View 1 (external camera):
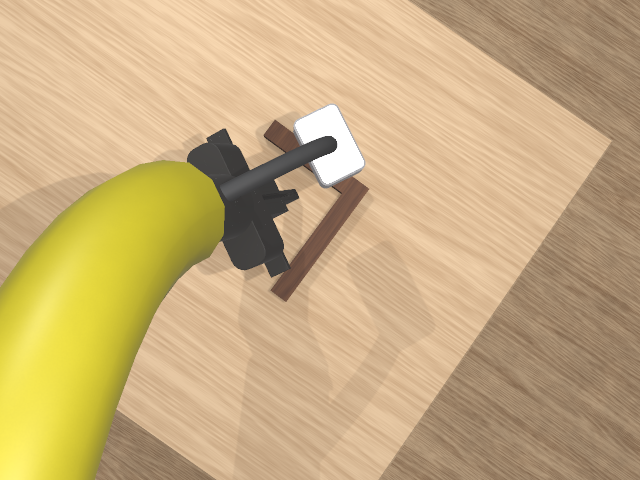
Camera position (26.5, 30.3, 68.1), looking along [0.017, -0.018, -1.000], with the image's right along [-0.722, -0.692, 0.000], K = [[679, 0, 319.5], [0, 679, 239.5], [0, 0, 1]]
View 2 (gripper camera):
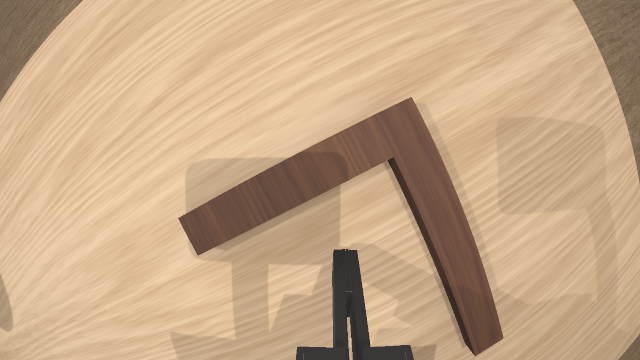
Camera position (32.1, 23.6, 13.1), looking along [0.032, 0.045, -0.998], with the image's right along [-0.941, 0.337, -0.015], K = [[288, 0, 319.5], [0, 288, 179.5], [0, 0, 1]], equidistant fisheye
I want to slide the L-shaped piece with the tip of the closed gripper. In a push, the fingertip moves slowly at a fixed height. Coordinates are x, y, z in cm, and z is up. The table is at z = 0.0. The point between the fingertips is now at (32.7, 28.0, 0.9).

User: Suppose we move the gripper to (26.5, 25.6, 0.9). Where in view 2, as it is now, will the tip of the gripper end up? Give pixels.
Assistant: (452, 164)

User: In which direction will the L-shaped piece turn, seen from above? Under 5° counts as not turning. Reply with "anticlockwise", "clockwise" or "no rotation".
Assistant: no rotation
